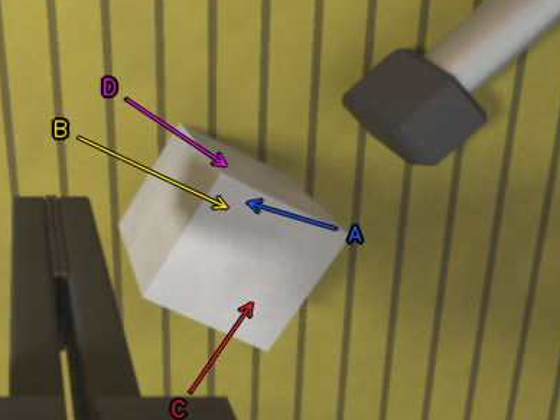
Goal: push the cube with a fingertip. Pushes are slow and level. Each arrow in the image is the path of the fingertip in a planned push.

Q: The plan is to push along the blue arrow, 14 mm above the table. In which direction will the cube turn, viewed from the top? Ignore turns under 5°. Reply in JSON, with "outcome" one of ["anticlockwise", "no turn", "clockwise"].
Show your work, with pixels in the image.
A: The push goes from (335, 228) to (248, 202).
In the image, it goes mostly left.
The center of mass is at (220, 229). Projected to the push's height, it's at (209, 213).
The push's line passes above the center of mass.
Pushing left, above the center of mass, turns it counterclockwise.
Answer: {"outcome": "anticlockwise"}
